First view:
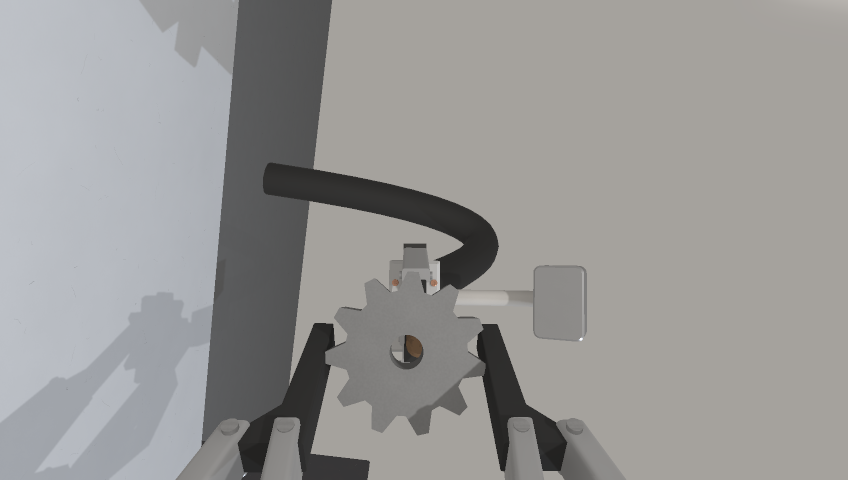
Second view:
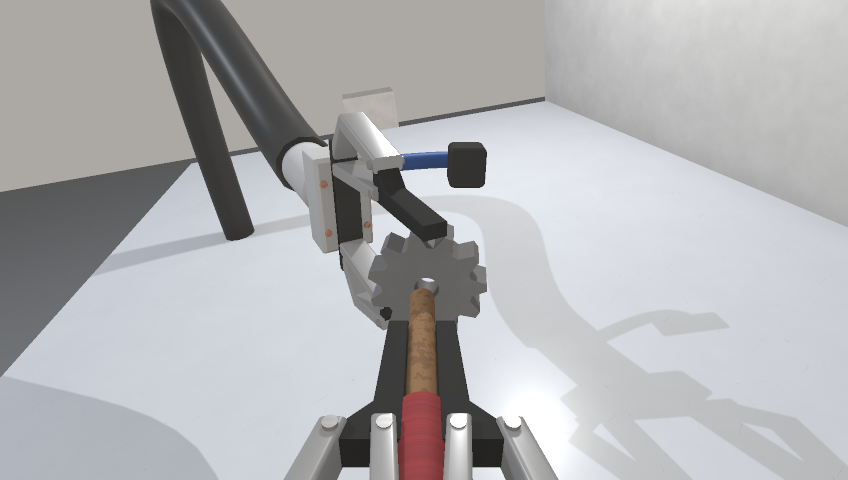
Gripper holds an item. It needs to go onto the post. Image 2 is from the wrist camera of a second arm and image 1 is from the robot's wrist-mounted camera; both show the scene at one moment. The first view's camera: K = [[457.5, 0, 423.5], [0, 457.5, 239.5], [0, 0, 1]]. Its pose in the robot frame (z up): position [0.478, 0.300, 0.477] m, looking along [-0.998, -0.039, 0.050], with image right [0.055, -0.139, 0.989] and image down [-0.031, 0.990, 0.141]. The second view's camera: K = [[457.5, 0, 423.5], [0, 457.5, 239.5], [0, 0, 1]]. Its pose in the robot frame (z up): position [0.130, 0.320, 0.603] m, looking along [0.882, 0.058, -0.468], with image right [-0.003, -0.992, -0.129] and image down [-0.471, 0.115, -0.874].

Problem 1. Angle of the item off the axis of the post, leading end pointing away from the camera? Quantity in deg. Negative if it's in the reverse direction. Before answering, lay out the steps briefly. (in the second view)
Leading end at (426, 288)
10 mm back along its center line: (428, 277)
If it were straight, that would be at (426, 277)
The difference has a component of 0.0 px toward the camera
At about 1.79 px/mm, that's 0.0 / 1.79 = 0.0 mm
Its rear end leans asin(0.0 / 10) = 0° that way
Answer: 0
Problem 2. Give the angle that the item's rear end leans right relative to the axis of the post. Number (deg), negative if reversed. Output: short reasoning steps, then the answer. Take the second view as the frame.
Leading end at (426, 288)
10 mm back along its center line: (428, 277)
If it were straight, that would be at (426, 277)
The difference has a component of 1.9 px right
At about 2.09 px/mm, that's 1.9 / 2.09 = 0.9 mm
Its rear end leans asin(0.9 / 10) = 5° that way, so its leading end points left
Answer: 5
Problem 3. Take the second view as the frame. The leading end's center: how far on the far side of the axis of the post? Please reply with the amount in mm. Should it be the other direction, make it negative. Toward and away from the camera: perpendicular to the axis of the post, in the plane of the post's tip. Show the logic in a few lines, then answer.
Leading end at (426, 288), post at (422, 296)
Gap along the axis ≈ 13.4 mm
Pushed straight on, it lands at (426, 305)
Its miss has a component of 9.5 px away from the camera
Scale that way ≈ 1.93 px/mm
Offset = 9.5 / 1.93 = 4.9 mm
Answer: 4.9
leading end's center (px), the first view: (406, 347)
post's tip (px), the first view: (419, 345)
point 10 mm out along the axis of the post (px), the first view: (419, 350)
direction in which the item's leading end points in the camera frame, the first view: [-0.03, 0.13, 0.99]
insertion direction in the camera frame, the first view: [-0.03, 0.03, 1.00]
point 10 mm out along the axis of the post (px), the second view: (422, 283)
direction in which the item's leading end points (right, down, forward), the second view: [-0.09, 0.45, -0.89]
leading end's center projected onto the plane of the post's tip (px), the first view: (406, 340)
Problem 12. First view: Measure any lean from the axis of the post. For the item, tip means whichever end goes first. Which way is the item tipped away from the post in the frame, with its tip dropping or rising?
dropping
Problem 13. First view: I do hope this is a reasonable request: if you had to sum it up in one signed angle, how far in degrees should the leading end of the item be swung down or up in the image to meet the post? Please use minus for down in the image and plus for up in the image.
+5°
